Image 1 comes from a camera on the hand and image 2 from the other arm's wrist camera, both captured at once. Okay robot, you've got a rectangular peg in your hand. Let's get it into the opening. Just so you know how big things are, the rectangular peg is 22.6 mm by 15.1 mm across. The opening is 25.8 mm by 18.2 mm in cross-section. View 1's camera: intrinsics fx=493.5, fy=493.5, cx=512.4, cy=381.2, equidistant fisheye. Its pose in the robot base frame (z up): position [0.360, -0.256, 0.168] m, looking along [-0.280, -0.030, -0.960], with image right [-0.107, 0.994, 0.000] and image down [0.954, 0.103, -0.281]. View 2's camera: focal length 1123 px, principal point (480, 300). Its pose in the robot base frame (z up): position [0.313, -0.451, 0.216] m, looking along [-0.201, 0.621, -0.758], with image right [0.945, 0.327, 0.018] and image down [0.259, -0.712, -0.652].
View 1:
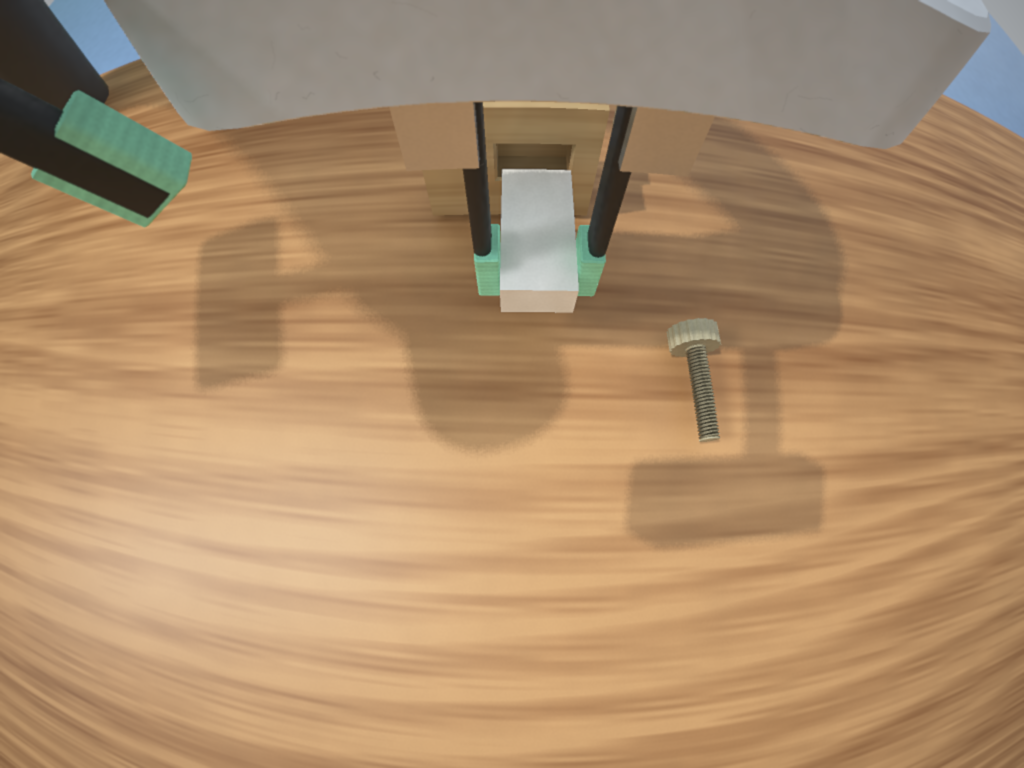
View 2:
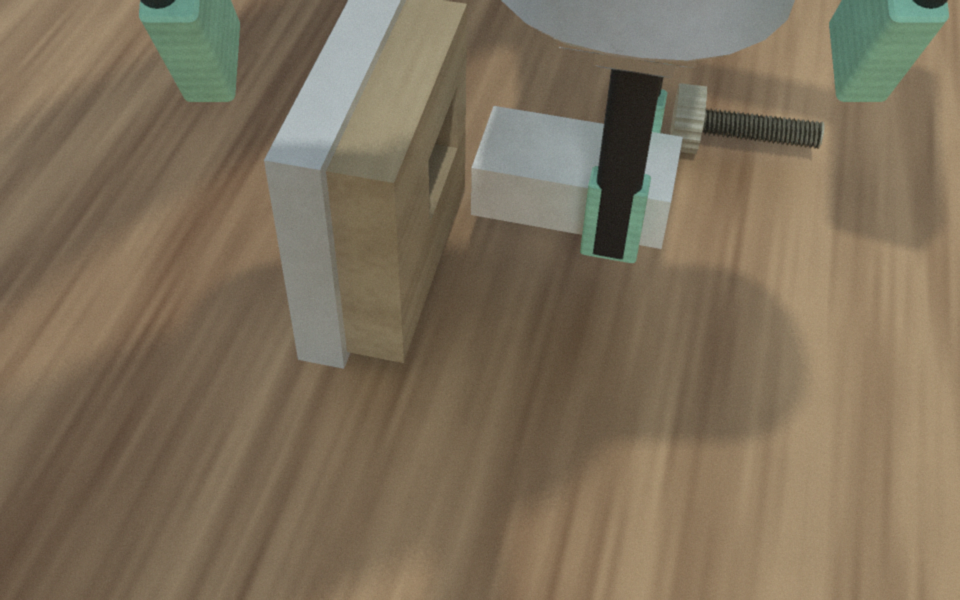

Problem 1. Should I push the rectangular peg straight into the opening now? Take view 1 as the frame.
Yes. It's lined up and straight, so guide it straight in.
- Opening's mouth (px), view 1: (533, 163)
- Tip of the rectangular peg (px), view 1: (535, 183)
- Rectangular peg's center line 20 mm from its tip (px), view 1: (536, 231)
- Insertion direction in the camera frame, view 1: [0.00, -0.96, 0.28]
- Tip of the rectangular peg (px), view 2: (482, 159)
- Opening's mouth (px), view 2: (443, 154)
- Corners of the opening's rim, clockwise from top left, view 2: (456, 90), (456, 147), (430, 218), (429, 161)
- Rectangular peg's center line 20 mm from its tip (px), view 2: (564, 174)
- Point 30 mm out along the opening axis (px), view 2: (567, 174)
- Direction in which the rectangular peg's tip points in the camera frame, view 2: [-0.97, -0.18, 0.14]
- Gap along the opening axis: 9 mm
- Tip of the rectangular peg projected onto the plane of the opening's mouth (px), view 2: (444, 153)
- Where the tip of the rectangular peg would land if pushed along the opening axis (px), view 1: (535, 163)
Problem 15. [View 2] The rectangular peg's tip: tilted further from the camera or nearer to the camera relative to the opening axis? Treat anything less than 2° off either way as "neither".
neither
